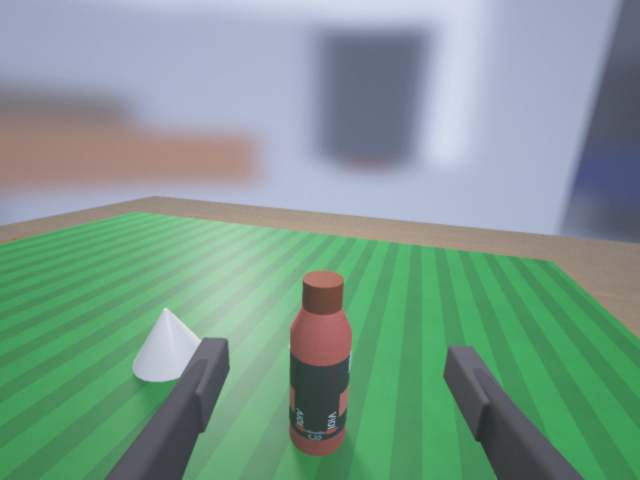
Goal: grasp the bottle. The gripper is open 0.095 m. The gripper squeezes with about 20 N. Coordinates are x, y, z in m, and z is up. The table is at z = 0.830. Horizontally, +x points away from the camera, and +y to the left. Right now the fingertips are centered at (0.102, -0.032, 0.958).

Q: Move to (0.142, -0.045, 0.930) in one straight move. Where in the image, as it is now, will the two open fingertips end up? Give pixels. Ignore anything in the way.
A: (273, 352) and (435, 358)

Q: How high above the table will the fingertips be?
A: 0.100 m

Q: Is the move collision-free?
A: Yes.

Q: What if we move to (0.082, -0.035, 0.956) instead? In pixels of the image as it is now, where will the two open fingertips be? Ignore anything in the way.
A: (224, 395) and (472, 403)

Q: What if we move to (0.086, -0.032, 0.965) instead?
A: (217, 367) and (463, 375)

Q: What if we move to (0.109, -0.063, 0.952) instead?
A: (301, 359) and (505, 366)

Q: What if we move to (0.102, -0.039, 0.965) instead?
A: (245, 342) and (465, 349)

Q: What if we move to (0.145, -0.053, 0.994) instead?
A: (287, 248) and (465, 254)

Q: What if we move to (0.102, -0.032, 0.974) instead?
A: (227, 324) and (450, 331)

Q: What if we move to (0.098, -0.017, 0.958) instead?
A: (191, 360) and (414, 368)

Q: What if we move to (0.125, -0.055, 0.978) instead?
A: (288, 293) and (482, 300)
